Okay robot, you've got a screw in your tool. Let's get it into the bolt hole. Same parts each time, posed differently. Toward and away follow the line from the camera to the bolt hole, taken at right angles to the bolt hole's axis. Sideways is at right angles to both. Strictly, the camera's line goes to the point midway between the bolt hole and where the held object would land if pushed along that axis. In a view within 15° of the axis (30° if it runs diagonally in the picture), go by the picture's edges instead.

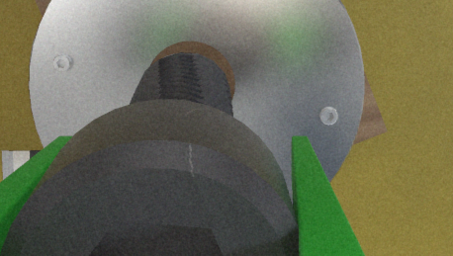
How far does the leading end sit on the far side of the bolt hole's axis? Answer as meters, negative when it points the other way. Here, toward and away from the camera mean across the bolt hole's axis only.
0.000
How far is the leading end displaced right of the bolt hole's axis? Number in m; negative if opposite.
0.000
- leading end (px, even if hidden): x=184, y=96
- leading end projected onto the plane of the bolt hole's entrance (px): x=190, y=84

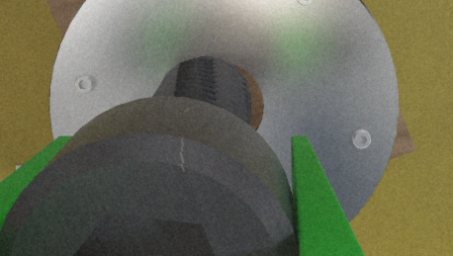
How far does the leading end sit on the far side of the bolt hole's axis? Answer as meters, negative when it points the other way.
-0.002
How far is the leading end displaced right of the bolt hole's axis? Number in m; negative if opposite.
-0.003
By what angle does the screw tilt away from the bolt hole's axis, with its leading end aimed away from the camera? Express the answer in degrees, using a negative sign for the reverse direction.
-0.3
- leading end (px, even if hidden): x=205, y=100
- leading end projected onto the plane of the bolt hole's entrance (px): x=207, y=95
